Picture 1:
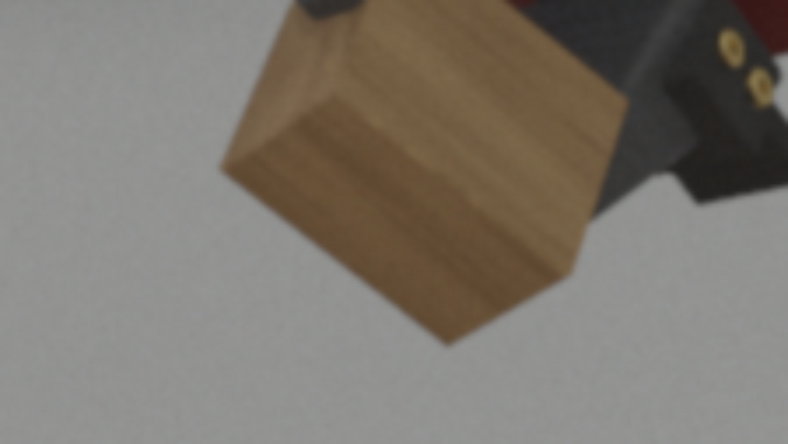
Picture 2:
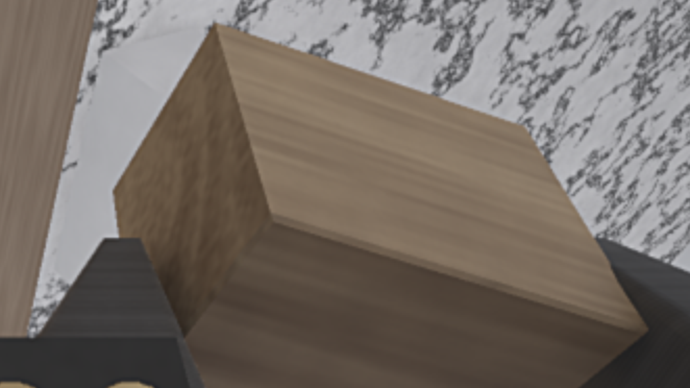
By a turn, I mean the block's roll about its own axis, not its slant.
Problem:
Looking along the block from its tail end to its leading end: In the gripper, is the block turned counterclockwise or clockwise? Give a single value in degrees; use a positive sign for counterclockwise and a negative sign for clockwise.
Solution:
-18
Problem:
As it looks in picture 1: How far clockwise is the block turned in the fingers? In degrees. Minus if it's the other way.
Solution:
-18
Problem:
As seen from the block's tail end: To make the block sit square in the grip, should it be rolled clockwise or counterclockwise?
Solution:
Counterclockwise
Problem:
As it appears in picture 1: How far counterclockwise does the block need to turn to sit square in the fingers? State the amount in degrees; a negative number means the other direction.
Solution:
-18
